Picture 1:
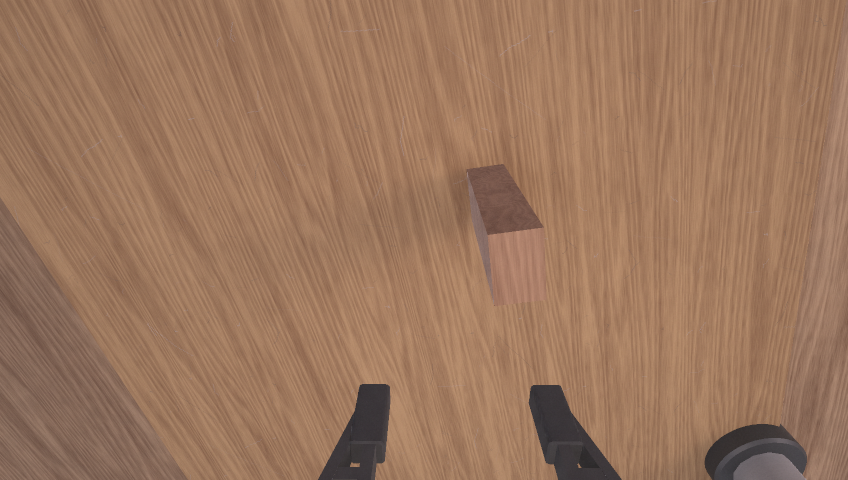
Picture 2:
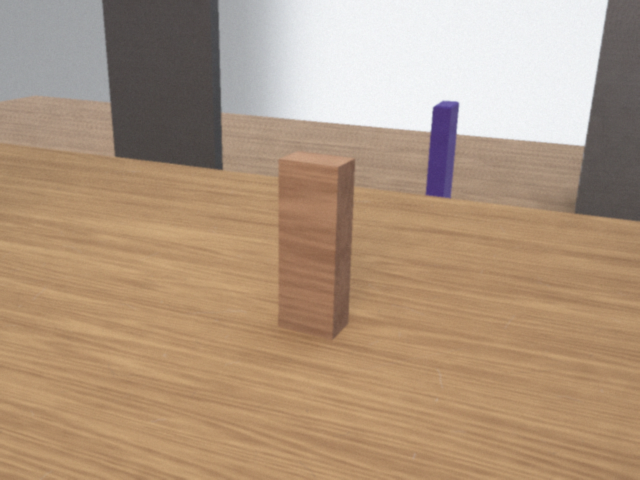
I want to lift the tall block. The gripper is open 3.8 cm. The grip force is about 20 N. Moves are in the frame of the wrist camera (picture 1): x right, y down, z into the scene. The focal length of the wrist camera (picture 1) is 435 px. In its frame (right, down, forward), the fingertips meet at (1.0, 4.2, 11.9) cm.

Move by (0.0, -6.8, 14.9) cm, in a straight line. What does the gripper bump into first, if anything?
The tall block

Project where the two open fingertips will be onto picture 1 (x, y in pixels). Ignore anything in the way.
(409, 197) and (471, 197)
